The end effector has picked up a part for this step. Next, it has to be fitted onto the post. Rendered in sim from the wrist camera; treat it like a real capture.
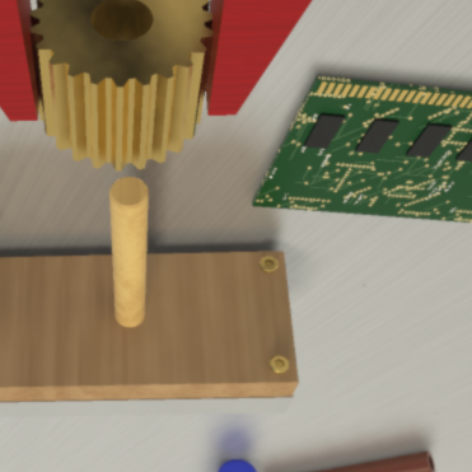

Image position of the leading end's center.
[120, 107]

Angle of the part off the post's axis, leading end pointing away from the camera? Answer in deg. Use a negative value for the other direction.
-2.5

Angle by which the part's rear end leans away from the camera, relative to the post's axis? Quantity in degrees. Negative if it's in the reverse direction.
2.5

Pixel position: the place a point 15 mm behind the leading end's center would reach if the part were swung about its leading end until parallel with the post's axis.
[119, 46]

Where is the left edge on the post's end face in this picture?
[111, 191]

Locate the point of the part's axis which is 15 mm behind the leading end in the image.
[121, 43]

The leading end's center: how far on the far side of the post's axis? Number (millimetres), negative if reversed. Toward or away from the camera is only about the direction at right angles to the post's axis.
-3

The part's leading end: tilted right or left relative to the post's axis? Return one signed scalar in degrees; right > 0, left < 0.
-1.7

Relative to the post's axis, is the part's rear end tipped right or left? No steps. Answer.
Right

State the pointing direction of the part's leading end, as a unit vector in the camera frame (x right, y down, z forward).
[0.00, 0.43, 0.90]

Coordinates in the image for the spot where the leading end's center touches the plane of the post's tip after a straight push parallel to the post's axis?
[122, 201]

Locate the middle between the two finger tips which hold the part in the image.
[122, 93]

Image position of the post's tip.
[128, 191]

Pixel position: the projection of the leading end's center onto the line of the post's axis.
[128, 96]

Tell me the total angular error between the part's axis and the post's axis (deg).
3.1
